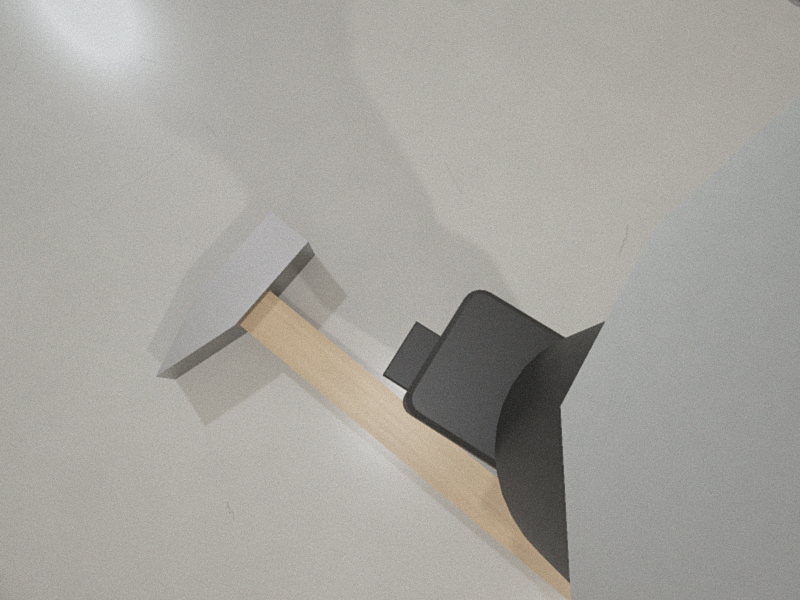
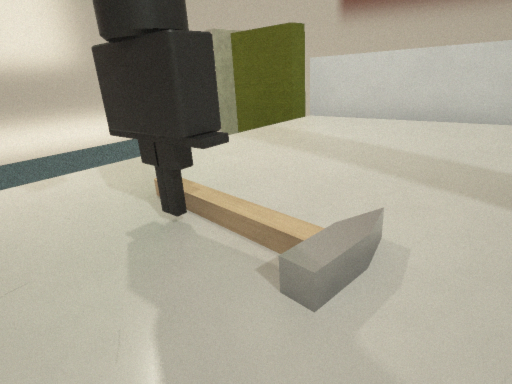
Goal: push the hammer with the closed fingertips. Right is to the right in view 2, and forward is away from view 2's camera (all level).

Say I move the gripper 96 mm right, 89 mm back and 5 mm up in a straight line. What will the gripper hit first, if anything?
The hammer
